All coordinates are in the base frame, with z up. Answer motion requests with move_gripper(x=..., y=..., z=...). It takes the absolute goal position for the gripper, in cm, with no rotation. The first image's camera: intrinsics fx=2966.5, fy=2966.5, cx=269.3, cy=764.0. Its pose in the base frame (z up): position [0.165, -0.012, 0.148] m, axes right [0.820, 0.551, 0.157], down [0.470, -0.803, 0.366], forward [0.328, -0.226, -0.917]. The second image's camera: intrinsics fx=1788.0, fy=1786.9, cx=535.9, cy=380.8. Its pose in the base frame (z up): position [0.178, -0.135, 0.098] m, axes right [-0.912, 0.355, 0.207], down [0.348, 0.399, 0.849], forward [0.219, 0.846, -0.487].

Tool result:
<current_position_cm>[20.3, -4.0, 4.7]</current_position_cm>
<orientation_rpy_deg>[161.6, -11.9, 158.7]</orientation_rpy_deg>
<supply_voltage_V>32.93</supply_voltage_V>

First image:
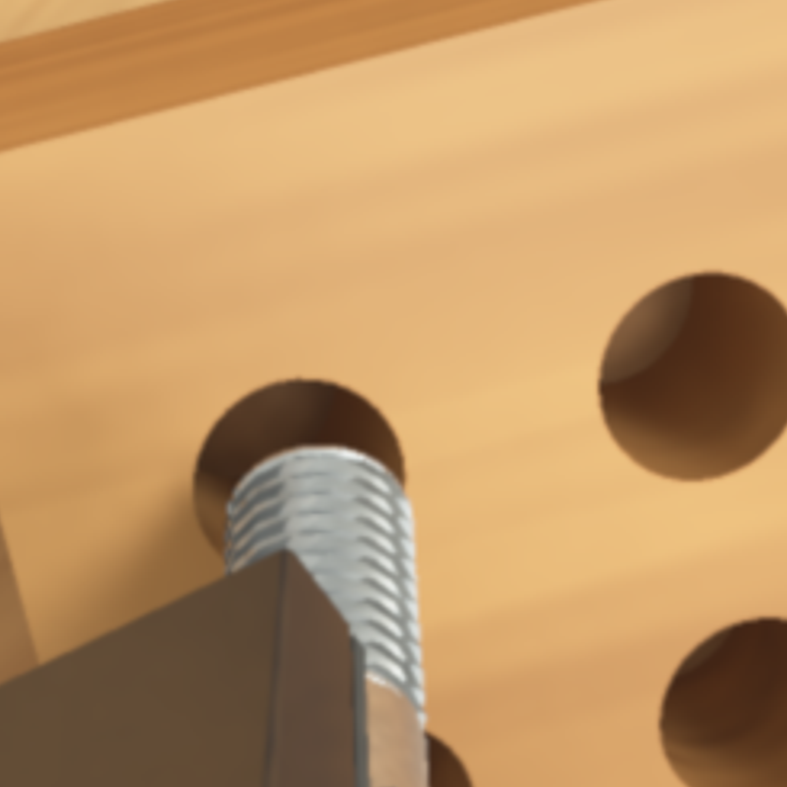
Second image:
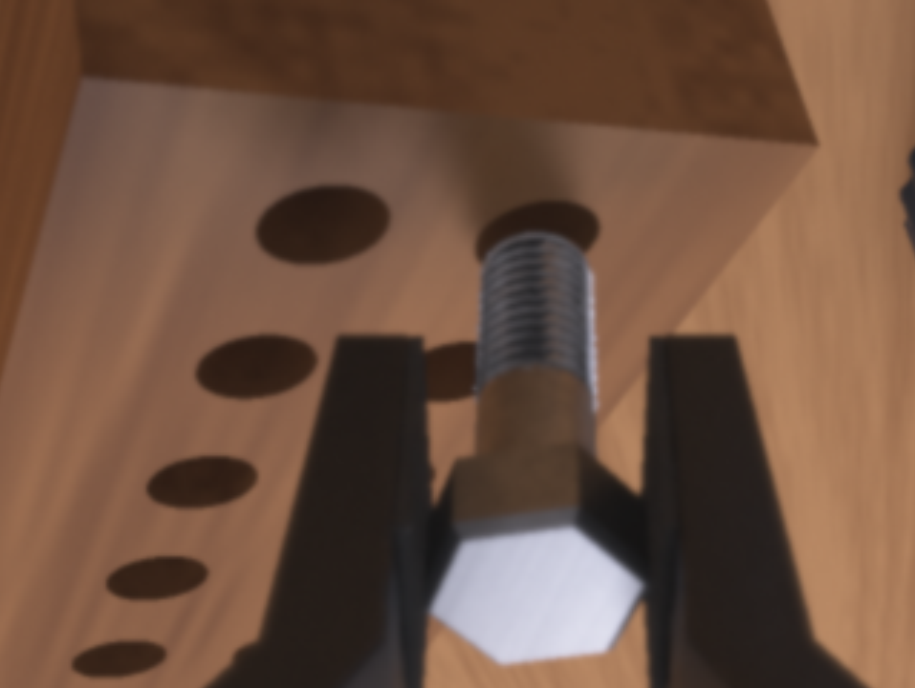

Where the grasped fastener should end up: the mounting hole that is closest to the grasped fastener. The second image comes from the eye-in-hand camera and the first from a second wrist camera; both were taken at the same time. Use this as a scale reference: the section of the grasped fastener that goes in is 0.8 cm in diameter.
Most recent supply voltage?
32.93 V

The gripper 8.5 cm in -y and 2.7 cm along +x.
move_gripper(x=23.0, y=-12.5, z=4.7)
